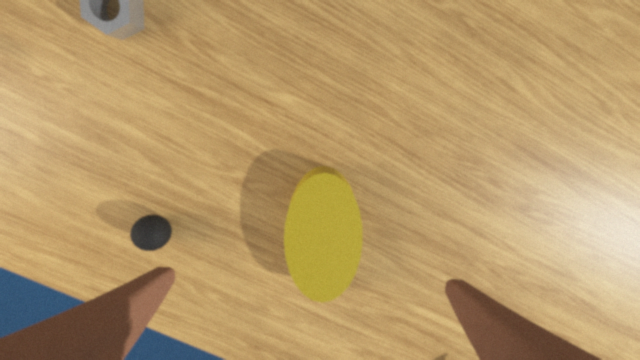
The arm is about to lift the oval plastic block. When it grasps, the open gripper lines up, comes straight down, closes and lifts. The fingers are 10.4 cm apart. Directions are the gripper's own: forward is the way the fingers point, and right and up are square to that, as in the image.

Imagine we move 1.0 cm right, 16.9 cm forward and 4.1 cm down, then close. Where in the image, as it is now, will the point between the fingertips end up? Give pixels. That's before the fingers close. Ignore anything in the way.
(324, 217)

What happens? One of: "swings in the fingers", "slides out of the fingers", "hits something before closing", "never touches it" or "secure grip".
secure grip

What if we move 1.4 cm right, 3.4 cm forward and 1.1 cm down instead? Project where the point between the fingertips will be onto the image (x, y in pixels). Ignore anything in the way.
(339, 262)

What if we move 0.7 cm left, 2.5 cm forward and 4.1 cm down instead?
(295, 323)

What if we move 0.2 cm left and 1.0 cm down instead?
(305, 303)

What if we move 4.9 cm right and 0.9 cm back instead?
(447, 300)

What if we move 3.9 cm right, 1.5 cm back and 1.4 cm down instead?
(420, 346)

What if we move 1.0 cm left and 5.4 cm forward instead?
(296, 223)

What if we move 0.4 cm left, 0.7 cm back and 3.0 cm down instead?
(296, 357)
